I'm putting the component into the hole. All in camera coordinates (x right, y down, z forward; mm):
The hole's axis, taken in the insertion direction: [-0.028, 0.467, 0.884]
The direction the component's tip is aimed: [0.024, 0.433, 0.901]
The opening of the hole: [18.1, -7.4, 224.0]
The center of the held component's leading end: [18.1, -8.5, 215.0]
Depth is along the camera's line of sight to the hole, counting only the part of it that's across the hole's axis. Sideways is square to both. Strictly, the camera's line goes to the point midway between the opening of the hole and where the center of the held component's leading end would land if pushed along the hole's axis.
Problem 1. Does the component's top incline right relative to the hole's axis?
No

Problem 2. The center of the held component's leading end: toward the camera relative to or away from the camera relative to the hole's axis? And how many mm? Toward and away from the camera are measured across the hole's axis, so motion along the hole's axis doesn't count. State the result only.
3 mm toward

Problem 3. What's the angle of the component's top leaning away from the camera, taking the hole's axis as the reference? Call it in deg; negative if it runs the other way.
-3
